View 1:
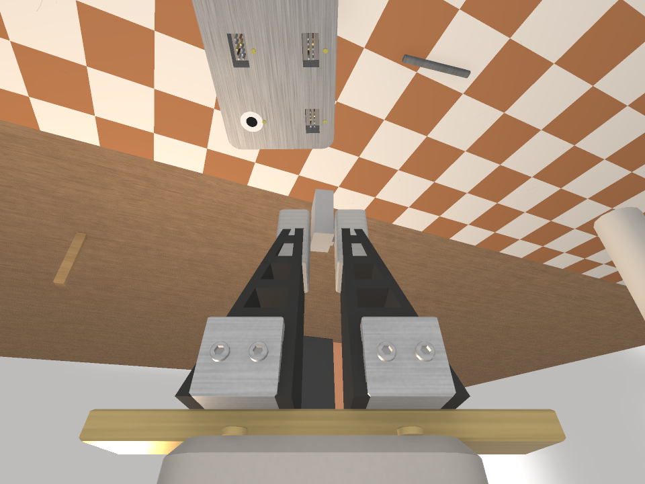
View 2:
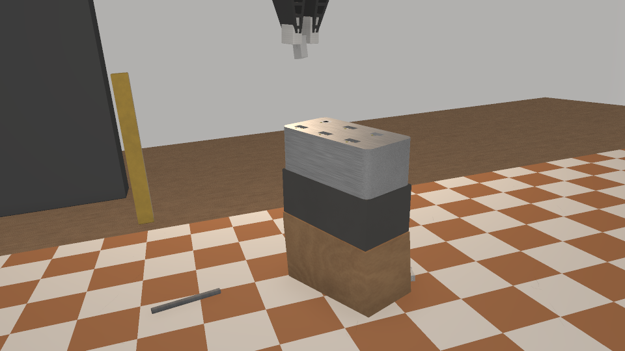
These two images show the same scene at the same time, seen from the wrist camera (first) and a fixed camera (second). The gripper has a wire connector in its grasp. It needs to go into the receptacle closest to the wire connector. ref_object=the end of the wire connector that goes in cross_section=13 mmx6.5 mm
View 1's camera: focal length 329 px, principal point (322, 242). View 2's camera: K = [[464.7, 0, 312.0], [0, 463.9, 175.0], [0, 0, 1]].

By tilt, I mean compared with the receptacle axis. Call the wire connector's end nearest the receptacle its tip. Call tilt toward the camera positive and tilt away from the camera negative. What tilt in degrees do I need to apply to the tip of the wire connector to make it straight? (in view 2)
-10.1°
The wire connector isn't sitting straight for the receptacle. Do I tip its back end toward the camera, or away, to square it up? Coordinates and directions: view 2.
Toward
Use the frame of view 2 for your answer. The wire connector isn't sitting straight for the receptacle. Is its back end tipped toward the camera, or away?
Away
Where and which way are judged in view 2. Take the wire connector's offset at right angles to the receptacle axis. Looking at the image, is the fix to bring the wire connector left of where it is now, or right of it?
The fix is to bring it left.
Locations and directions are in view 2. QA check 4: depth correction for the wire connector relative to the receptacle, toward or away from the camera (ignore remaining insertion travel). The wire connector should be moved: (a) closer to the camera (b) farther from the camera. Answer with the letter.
b
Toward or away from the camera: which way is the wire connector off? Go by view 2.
Toward the camera
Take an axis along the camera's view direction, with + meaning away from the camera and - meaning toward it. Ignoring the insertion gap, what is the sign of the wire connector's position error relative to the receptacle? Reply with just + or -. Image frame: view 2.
-
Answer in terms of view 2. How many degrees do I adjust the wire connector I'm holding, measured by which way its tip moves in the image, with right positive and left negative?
-5.8°
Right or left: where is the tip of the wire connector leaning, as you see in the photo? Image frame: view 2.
right
